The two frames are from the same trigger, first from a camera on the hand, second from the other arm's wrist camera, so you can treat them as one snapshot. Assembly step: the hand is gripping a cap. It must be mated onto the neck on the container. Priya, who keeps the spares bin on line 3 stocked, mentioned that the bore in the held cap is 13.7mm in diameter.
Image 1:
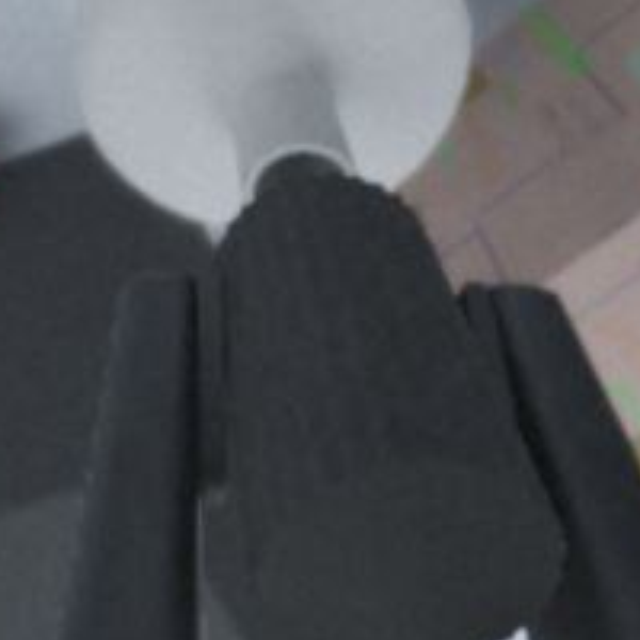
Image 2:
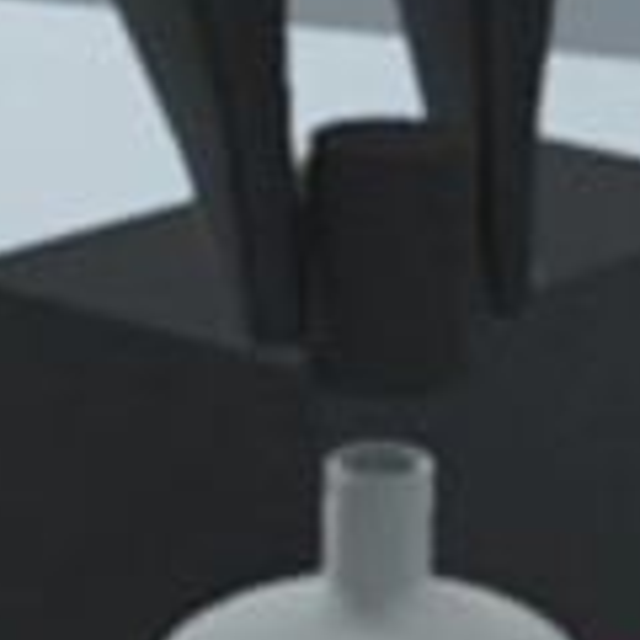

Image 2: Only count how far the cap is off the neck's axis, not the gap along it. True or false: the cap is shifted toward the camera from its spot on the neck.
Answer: True

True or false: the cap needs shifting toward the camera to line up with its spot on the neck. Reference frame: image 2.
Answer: False
